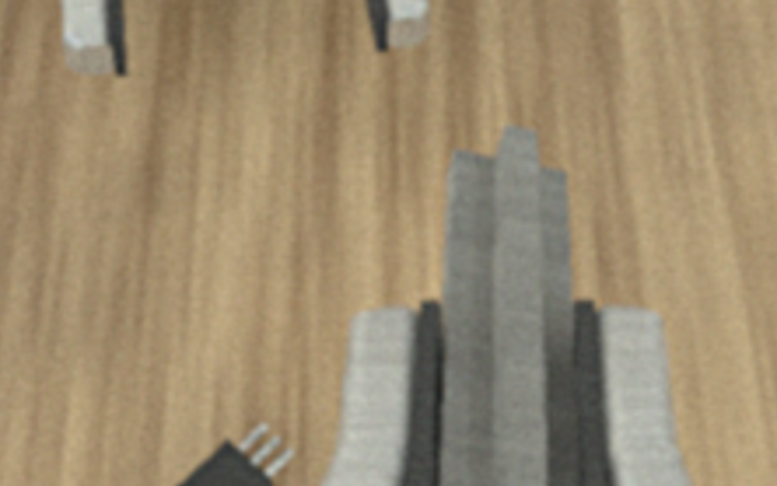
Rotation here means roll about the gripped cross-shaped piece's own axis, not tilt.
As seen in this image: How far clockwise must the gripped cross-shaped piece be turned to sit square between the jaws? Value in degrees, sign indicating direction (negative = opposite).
-14.4
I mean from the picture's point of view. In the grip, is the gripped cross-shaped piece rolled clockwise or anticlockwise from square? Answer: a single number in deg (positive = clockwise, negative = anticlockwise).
14.4
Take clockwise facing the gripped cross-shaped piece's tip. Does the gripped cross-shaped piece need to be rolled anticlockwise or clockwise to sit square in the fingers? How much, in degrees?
14.4° clockwise
